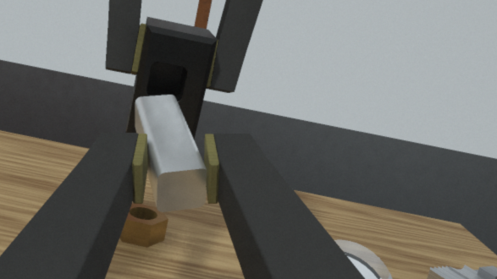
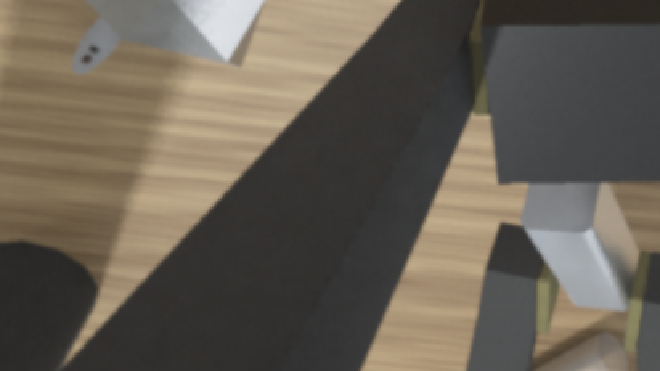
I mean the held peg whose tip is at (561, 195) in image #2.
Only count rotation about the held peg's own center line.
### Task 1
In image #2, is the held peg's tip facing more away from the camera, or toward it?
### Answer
toward
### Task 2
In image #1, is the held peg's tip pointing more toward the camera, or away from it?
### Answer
away
